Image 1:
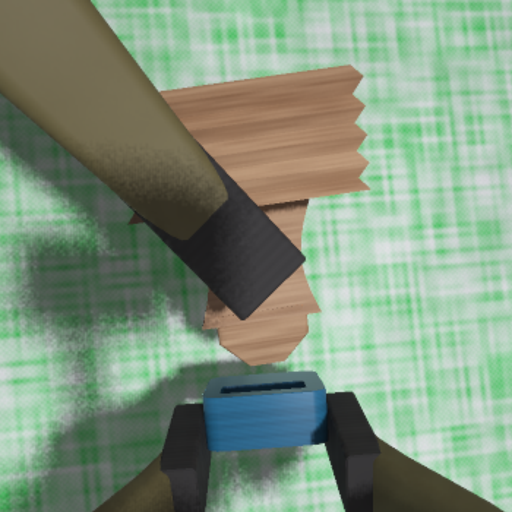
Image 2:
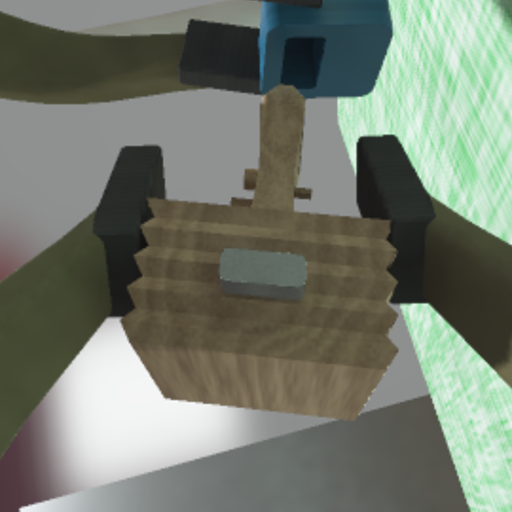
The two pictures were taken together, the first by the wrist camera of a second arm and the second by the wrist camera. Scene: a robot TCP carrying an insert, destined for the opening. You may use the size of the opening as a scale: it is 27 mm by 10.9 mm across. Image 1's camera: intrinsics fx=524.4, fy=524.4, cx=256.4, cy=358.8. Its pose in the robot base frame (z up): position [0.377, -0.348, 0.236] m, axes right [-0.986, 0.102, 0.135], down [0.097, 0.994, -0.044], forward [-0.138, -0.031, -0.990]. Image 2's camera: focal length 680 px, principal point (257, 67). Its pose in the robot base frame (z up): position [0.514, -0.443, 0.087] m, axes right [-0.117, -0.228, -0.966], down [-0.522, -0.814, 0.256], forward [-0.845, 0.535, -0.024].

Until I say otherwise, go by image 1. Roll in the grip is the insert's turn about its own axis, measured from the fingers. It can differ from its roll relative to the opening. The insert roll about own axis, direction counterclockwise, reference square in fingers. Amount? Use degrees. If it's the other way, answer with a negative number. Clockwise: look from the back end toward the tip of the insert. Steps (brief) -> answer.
Across its tip, its midline runs from (249, 364) to (284, 358)
Square in the fingers, that would run from (249, 364) to (284, 358)
So it's rolled about 0°
=> 0

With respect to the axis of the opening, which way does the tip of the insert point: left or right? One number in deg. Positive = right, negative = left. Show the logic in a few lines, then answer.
Tip at (267, 361)
50 mm back along its center line: (243, 192)
If it were straight, that would be at (254, 193)
The difference has a component of 11.1 px left
At about 3.5 px/mm, that's 11.1 / 3.5 = 3.2 mm
Its back end leans asin(3.2 / 50) = 4° that way, so its tip points right
=> 4

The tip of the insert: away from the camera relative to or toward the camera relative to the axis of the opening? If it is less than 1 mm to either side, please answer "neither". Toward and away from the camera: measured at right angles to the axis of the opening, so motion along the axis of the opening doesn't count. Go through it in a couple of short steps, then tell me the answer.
Image 1: tip at (267, 361), opening at (262, 387)
Image 2: tip at (285, 96), opening at (301, 64)
Let g be the gap along the axis, d the offset away from image 1's camera, and s the offset to the right in image 1
s ≈ 1.9 mm
In image 1 it looks 7.7 mm out along the axis: 0.98 g + 0.21 d = 7.7
In image 2 it looks -5.2 mm across the axis (right is positive): 0.99 d - 0.14 s = -5.2
Solving: g = 8.9 mm, d = -5.0 mm
=> toward

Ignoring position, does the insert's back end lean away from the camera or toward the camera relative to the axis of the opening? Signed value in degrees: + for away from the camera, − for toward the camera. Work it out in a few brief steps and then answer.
If it were straight, the insert would be seen about 81° from end-on
It's seen about 72° from end-on
Its back end leans 81 - 72 = 9° toward the camera, so its tip points away from the camera
=> -9

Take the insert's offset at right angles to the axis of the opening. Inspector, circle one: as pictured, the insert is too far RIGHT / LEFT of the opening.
Right

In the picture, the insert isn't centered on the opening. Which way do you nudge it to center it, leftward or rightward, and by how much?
Leftward, 1.9 mm
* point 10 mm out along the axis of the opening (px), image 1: (260, 356)
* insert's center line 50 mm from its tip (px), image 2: (268, 276)
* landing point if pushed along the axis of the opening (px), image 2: (283, 68)
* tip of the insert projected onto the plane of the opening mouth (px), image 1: (269, 390)

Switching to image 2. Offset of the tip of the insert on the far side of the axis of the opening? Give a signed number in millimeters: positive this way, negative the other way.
1.3

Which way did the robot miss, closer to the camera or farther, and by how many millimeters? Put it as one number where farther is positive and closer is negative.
+1.3 mm
